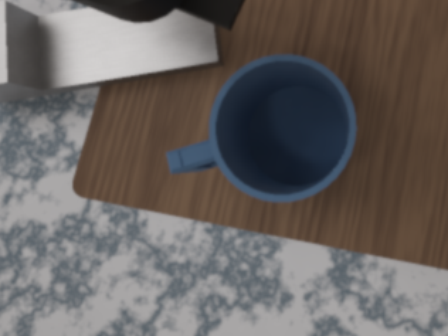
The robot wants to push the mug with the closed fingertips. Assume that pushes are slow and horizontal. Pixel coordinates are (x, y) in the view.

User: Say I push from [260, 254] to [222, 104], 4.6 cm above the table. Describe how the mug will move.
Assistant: It slides, and turns clockwise by about 40° (seen from above).
